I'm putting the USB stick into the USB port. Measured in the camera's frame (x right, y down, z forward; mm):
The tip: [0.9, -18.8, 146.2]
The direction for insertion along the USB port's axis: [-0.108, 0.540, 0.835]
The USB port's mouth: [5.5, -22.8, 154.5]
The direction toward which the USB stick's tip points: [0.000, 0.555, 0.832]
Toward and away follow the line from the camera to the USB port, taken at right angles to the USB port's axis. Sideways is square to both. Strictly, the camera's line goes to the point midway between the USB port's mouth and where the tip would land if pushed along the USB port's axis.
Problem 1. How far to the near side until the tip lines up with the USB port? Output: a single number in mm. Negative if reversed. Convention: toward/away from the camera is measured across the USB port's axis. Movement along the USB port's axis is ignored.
-8.6

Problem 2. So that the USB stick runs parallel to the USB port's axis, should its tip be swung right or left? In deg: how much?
Left, 6.2°

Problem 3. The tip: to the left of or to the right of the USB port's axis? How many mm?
Left, 3.8 mm
